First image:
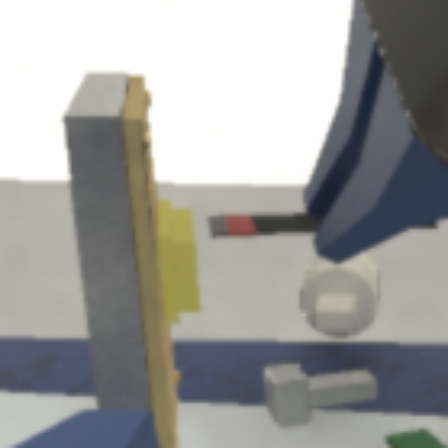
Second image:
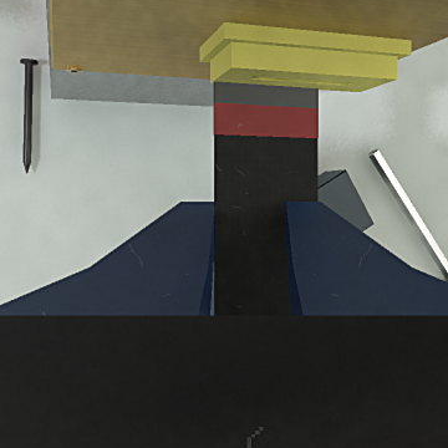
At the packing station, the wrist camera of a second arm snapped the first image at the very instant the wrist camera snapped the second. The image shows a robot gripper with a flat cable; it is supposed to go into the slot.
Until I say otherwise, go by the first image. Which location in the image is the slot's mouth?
(196, 257)
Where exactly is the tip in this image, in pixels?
(209, 226)
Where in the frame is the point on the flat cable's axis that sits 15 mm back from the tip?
(274, 223)
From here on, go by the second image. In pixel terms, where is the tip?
(267, 85)
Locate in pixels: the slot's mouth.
(302, 81)
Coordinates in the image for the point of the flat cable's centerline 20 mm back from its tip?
(267, 187)
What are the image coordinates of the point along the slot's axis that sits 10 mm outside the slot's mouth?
(302, 127)
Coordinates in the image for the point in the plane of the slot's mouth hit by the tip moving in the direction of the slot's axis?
(267, 67)
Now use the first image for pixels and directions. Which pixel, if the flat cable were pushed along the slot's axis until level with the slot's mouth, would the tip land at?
(193, 226)
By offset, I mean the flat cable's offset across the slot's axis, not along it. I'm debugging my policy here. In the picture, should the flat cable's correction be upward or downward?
Downward
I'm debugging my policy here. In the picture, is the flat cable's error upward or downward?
Upward
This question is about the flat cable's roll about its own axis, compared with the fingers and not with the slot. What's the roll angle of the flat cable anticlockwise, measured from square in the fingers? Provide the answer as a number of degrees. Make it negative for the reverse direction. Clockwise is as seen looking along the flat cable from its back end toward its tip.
-20
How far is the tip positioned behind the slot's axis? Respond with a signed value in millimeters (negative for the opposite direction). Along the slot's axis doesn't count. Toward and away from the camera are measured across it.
-14
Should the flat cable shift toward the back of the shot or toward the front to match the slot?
Toward the back
